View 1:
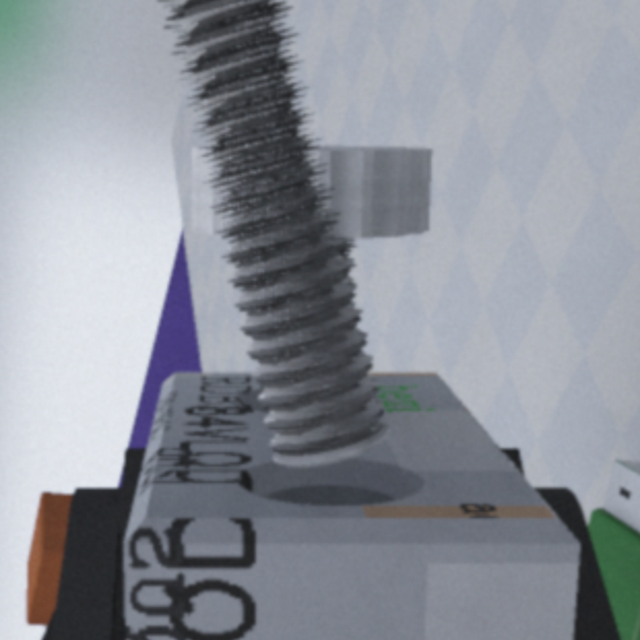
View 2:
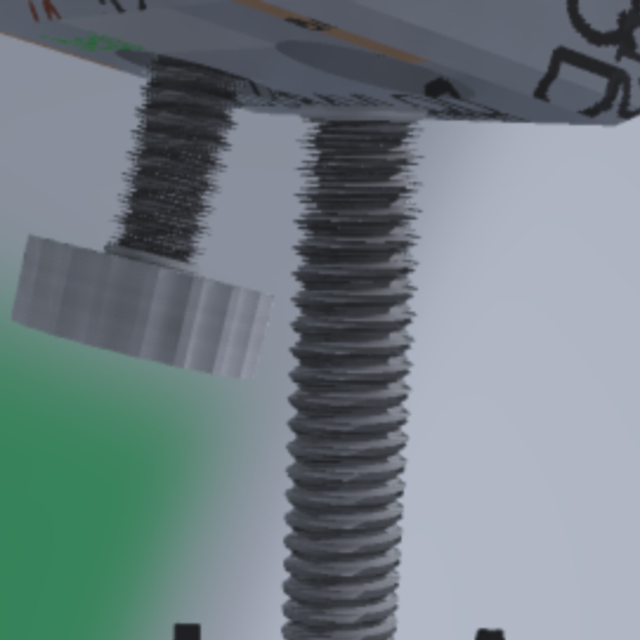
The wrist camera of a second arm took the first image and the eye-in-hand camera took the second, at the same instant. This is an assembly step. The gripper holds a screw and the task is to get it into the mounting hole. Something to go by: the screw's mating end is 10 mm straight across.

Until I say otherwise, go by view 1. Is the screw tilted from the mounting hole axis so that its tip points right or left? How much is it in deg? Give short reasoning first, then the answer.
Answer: Tip at (332, 448)
30 mm back along its center line: (242, 75)
If it were straight, that would be at (340, 62)
The difference has a component of 98.3 px left
At about 13.25 px/mm, that's 98.3 / 13.25 = 7.4 mm
Its tail end leans asin(7.4 / 30) = 14° that way, so its tip points right
Answer: right, 14°
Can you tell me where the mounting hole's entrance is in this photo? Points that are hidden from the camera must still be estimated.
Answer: (329, 480)
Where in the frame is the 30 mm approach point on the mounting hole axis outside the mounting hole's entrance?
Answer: (338, 97)
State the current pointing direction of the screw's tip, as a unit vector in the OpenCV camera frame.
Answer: [0.25, 0.93, 0.26]
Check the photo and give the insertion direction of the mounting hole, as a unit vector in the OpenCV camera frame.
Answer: [0.00, 0.96, 0.27]
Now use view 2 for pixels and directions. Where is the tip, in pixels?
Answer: (362, 105)
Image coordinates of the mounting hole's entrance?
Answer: (374, 70)
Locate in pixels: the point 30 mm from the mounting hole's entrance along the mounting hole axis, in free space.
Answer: (275, 463)
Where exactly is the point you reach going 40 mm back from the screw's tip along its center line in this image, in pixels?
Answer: (339, 612)
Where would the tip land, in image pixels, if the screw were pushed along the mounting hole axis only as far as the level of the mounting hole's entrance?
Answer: (371, 70)
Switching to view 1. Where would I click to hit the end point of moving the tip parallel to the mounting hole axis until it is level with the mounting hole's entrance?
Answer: (331, 479)
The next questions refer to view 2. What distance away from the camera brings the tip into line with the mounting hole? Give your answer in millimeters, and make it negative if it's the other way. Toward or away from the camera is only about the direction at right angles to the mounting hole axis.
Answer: -0.1
